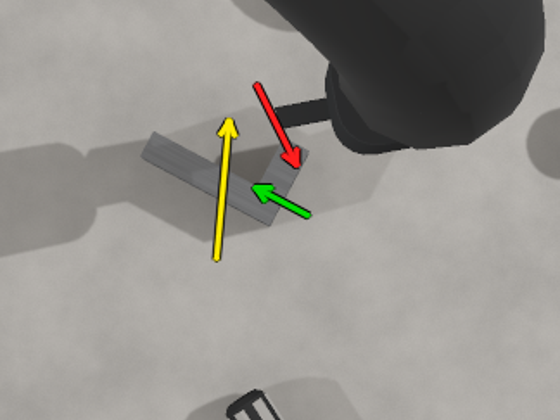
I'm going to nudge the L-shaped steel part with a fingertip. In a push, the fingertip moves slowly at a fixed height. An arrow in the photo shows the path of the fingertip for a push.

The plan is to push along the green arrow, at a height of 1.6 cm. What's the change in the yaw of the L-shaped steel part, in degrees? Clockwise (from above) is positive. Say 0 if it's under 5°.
0
